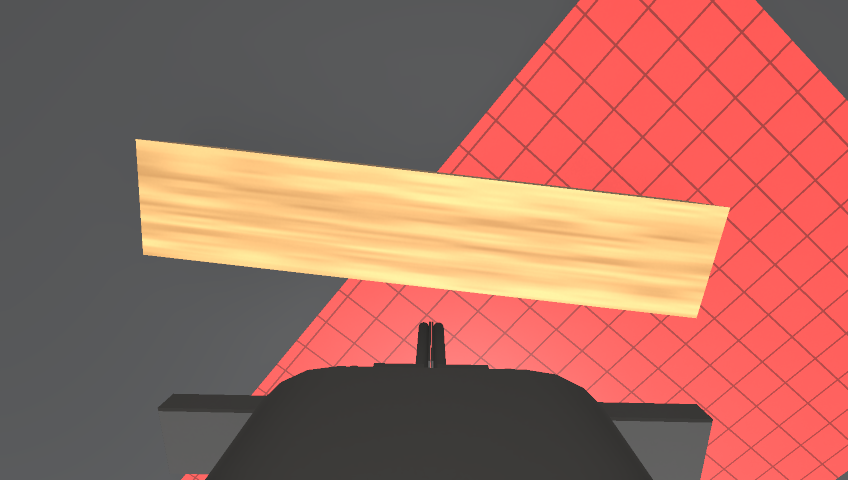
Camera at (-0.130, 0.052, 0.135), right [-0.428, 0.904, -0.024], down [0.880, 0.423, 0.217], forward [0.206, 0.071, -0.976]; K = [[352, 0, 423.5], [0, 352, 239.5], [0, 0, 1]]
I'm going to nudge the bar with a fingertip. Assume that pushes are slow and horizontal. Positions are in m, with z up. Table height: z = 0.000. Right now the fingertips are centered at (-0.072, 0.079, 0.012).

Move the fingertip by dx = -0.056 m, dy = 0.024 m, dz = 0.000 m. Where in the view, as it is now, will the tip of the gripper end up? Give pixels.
(559, 232)

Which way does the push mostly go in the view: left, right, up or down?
right

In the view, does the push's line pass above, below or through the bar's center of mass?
Below it

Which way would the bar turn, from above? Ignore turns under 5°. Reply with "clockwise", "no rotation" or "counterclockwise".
counterclockwise

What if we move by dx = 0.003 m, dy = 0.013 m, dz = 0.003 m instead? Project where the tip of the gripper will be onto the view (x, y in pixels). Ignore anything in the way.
(458, 359)
